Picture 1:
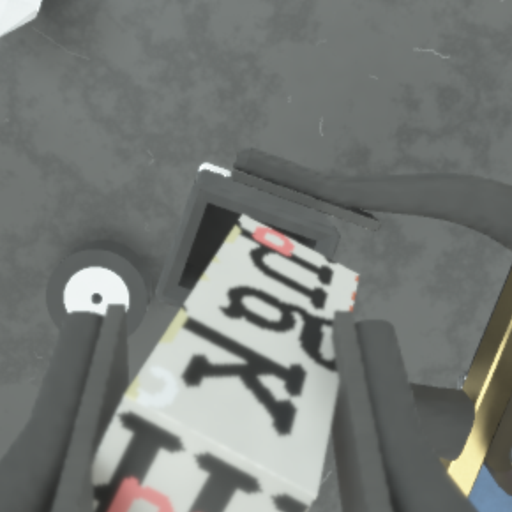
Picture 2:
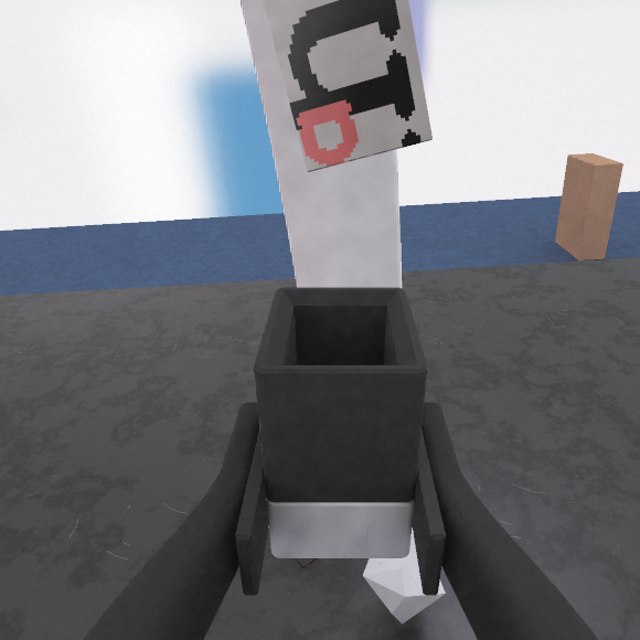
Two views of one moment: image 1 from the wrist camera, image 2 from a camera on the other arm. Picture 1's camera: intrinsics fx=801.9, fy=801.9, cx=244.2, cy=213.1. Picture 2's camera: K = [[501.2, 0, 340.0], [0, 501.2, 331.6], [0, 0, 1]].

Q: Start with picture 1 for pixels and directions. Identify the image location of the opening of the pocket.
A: (247, 265)
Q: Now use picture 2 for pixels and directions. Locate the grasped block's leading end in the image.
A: (373, 154)
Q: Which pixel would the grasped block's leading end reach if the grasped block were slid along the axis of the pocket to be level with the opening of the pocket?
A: (368, 330)
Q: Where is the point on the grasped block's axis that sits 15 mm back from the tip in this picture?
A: (343, 12)
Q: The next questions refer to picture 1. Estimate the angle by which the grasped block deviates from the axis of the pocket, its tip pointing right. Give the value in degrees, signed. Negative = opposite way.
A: 13.0
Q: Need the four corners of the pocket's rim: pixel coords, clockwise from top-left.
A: (207, 203), (318, 243), (287, 326), (177, 288)
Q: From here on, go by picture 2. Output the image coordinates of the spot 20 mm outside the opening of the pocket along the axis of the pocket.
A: (340, 181)
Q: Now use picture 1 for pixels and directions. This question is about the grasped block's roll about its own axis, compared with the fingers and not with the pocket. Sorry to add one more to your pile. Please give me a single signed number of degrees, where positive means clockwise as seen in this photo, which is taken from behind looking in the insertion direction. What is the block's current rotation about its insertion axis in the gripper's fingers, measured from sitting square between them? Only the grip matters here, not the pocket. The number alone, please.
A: 23.0
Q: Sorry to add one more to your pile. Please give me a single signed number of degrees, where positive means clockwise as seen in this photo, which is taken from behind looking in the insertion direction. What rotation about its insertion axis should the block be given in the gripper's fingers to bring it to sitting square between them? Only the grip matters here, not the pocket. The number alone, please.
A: -23.0
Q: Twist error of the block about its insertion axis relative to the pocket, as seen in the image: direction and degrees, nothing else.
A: clockwise 6.2°
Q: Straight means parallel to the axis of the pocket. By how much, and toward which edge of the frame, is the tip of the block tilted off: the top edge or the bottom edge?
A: 10.1° toward the top edge
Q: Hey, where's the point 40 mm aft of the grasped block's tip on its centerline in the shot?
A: (208, 454)
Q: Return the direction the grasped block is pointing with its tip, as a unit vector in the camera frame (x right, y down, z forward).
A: [0.21, -0.32, 0.93]
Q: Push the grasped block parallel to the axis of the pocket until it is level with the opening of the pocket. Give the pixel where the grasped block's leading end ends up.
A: (271, 249)
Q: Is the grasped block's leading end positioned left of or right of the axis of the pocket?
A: Right
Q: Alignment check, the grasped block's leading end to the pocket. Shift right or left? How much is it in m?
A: Left, 0.0039 m
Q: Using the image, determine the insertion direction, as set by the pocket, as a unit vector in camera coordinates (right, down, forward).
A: [-0.02, -0.15, 0.99]
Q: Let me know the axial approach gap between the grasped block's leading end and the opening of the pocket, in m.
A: 0.0237 m
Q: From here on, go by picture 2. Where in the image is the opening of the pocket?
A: (340, 321)
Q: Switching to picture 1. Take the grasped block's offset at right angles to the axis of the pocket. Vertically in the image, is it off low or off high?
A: High
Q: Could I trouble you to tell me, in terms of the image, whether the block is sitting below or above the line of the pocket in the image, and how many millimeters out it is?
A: Above, 2.8 mm
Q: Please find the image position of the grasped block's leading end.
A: (279, 282)
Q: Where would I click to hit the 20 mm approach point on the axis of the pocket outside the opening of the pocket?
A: (250, 295)
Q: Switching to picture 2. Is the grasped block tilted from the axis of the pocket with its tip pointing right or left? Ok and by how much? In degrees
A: Right, 14.3°
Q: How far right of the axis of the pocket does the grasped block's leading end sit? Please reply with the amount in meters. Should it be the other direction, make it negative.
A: 0.0040
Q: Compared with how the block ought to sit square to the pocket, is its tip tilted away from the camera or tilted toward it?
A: Toward it
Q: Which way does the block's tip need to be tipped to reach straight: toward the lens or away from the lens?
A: Away from the lens, by 8.5°.
